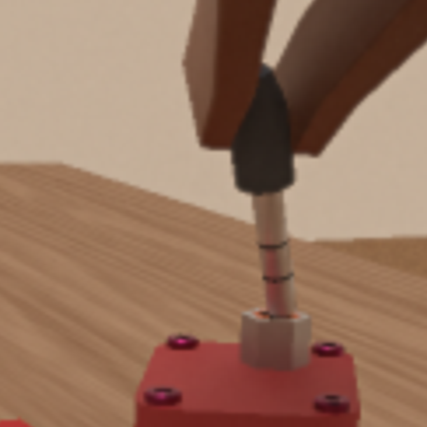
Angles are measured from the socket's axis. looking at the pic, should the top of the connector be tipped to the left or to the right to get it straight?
right

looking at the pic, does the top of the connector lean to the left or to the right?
left

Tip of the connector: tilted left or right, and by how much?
Right by 8.9°

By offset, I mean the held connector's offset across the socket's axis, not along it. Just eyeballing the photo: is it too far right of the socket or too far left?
It's too far right.

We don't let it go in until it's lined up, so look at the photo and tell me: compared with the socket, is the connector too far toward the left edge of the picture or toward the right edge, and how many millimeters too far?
Toward the right edge, 1 mm

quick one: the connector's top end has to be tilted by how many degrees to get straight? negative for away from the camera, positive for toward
-18.1°

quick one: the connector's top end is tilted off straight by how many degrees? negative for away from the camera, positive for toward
+18.1°
